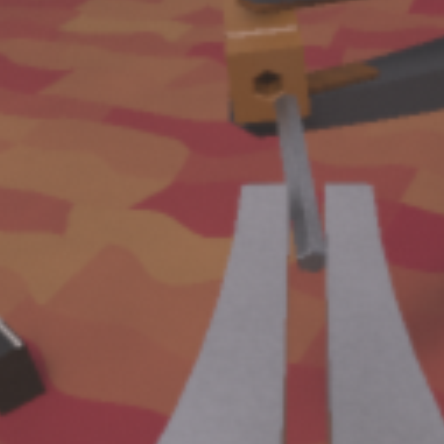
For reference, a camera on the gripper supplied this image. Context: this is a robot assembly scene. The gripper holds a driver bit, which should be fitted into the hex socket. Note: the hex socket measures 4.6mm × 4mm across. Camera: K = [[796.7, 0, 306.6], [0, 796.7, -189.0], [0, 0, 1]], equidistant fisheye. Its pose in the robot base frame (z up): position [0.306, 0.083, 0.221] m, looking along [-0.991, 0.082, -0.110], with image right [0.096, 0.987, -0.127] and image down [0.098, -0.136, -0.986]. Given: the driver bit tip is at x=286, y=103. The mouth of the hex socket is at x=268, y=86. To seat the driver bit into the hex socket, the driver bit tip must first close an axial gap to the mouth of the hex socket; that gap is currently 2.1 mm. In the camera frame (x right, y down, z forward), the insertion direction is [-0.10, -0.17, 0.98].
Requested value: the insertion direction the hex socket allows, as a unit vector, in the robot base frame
[-1.00, 0.00, 0.07]
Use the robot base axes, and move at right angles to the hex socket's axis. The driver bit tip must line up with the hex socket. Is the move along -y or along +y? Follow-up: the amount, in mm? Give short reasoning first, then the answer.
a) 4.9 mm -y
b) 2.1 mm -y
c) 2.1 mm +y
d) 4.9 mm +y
Move right ≈ -2.1 mm, along [0.00, 1.00, -0.01]
Move to the far side ≈ -2.0 mm, along [-0.07, -0.01, -1.00]
y: -2.1 × 1.0 + -2.0 × -0.01 = -2.1 mm
Answer: b
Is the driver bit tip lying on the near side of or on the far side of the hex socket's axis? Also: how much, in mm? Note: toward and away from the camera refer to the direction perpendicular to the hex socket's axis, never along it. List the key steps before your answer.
Tip at x=286, y=103, hex socket at x=268, y=86
Gap along the axis ≈ 2.1 mm
Pushed straight in, it lands at x=284, y=96
Its miss has a component of 12.0 px to the far side
Scale that way ≈ 5.91 px/mm
Offset = 12.0 / 5.91 = 2.0 mm
Answer: 2.0 mm to the far side
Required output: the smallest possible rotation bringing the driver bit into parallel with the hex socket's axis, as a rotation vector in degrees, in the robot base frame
[0, 0, 0]
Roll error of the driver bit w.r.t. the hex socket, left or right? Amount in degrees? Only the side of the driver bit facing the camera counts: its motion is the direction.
Can't tell exactly from this view: somewhere between 34° left and 3° right. I'd look again from closer, or from another side.
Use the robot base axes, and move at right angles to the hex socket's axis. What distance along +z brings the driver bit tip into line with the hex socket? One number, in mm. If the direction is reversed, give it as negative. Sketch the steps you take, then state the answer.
Move right ≈ -2.1 mm, along [0.00, 1.00, -0.01]
Move to the far side ≈ -2.0 mm, along [-0.07, -0.01, -1.00]
z: -2.1 × -0.01 + -2.0 × -1.0 = 2.0 mm
Answer: 2.0
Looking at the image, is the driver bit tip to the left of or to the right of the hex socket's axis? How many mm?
2.1 mm right
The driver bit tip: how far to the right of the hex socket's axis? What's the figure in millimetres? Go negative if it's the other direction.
2.1
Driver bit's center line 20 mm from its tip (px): x=299, y=184
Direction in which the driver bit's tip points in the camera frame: [-0.10, -0.17, 0.98]
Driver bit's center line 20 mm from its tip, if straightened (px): x=299, y=184
